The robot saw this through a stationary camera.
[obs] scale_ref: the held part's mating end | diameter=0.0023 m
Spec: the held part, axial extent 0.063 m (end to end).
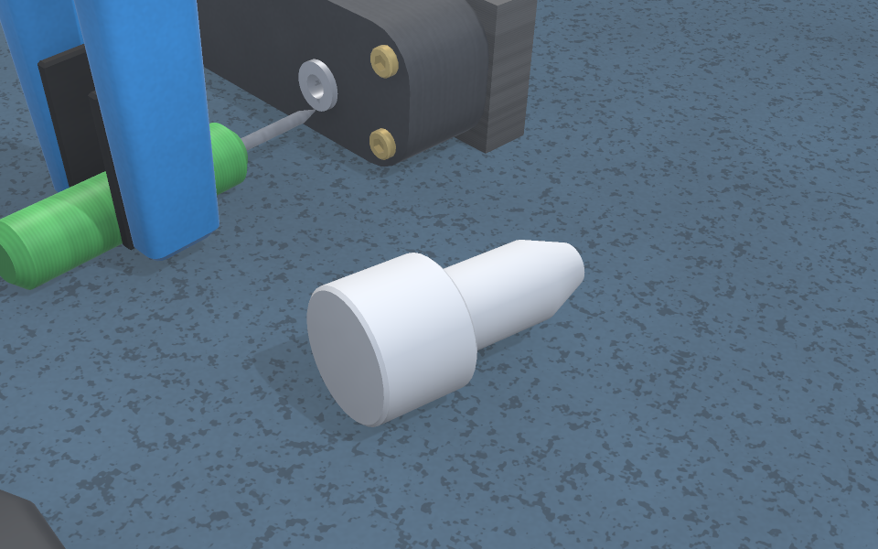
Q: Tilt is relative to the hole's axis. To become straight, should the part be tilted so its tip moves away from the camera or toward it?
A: It should be tilted so its tip moves toward the camera.
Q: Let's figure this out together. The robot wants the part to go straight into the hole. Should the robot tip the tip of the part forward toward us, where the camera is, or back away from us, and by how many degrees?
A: Forward toward us, 3 degrees.
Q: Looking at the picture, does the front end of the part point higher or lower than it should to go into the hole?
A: higher
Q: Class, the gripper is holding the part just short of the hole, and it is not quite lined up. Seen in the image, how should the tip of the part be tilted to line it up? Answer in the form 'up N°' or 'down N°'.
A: down 3°
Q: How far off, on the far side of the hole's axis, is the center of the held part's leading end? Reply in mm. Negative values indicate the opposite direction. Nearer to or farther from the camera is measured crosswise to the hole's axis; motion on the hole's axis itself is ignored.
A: 2.6
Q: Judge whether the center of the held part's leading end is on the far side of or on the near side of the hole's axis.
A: Far side
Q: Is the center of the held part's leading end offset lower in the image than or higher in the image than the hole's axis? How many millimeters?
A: Lower, 3.8 mm
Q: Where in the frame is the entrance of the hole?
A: (315, 86)
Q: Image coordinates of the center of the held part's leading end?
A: (314, 110)
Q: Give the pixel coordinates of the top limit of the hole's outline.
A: (310, 74)
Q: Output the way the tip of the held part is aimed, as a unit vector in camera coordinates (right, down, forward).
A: [0.65, -0.43, 0.62]
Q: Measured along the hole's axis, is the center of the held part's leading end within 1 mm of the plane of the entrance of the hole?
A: Yes
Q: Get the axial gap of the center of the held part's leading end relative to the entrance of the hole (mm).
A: 0.2 mm
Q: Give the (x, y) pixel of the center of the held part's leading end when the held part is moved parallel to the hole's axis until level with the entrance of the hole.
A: (315, 110)
